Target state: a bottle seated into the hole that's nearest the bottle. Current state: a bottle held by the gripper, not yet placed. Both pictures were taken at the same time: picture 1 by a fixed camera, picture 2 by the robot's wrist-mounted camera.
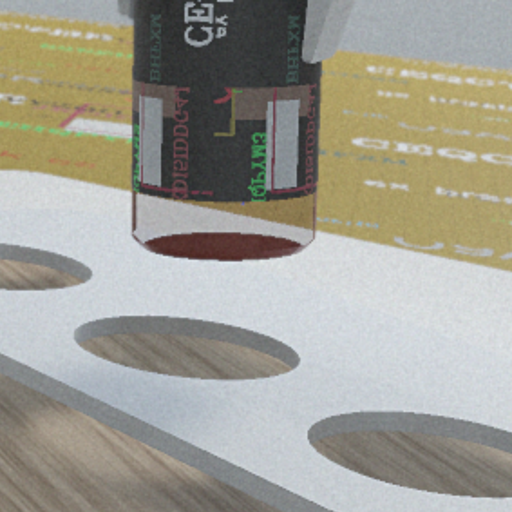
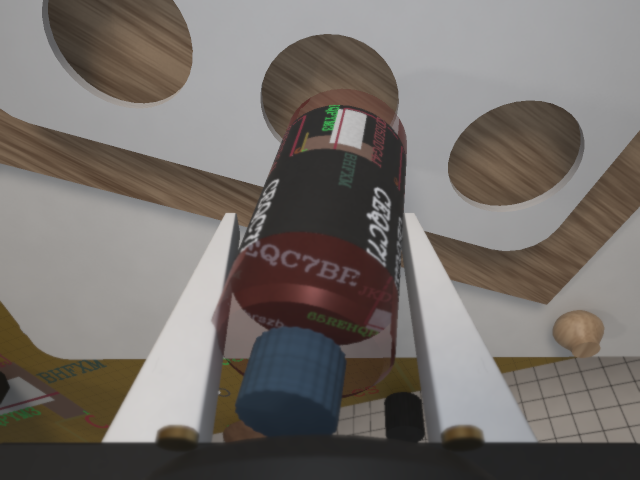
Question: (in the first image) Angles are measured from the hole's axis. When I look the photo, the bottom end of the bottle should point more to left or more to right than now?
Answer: left
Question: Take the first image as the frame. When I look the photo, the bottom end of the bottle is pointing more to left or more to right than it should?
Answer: right
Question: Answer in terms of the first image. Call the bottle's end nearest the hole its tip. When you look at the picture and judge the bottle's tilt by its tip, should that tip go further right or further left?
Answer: The tip should go further left.
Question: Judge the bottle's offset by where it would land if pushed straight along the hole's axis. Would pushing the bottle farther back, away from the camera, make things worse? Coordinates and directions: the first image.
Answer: No
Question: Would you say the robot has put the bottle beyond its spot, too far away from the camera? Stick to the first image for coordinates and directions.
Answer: No
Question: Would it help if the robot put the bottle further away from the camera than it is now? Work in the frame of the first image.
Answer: Yes
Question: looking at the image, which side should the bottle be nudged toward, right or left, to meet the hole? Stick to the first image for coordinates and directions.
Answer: left
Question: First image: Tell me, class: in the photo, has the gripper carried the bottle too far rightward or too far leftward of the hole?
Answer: It has carried it too far rightward.
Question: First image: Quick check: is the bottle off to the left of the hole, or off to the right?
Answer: It's off to the right.
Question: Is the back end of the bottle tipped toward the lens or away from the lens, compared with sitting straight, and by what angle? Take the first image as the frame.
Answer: Away from the lens, 2°
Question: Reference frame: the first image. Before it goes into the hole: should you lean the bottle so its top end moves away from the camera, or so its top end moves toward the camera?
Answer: toward
